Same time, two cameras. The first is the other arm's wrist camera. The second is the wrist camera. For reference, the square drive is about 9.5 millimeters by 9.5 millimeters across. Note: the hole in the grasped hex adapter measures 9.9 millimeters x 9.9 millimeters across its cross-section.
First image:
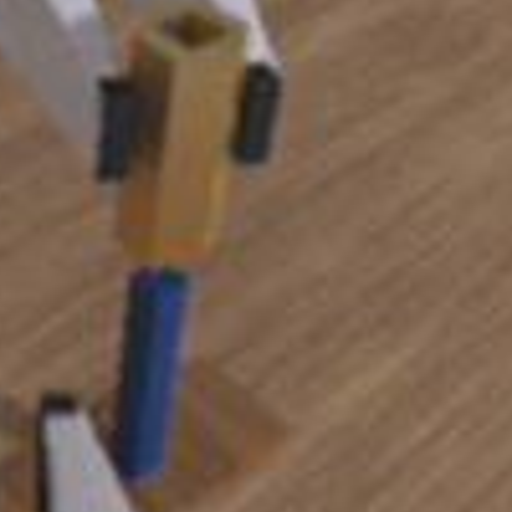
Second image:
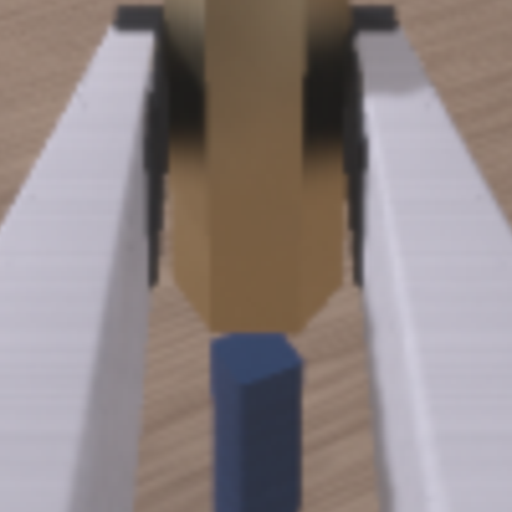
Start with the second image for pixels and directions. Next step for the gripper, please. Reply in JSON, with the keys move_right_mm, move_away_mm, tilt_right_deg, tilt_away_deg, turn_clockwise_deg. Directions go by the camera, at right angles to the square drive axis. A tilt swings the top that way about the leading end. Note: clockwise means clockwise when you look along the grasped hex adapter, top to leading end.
{"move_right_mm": -0.1, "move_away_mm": 0.1, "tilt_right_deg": 0, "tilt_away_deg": 0, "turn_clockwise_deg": 0}
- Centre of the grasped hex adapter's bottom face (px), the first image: [164, 236]
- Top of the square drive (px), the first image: [159, 275]
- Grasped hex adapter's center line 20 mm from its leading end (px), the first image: [174, 158]
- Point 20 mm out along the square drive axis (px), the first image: [169, 202]
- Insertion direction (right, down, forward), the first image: [0.00, 0.71, 0.70]
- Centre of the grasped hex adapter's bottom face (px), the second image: [257, 284]
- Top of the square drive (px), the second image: [256, 351]
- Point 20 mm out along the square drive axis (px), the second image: [257, 227]
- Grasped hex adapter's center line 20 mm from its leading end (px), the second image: [257, 154]
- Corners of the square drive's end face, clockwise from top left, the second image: [208, 340], [271, 318], [305, 362], [241, 386]
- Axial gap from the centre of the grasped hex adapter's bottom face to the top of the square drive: 11.1 mm
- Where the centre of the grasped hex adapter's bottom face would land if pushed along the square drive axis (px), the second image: [257, 351]
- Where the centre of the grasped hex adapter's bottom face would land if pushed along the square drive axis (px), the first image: [158, 275]
